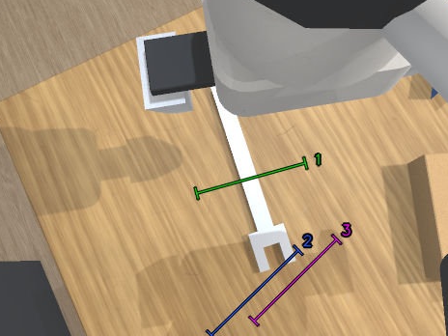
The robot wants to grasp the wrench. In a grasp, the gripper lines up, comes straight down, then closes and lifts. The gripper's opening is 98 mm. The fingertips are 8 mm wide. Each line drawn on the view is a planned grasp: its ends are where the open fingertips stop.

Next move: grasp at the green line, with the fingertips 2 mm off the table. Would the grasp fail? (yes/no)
no
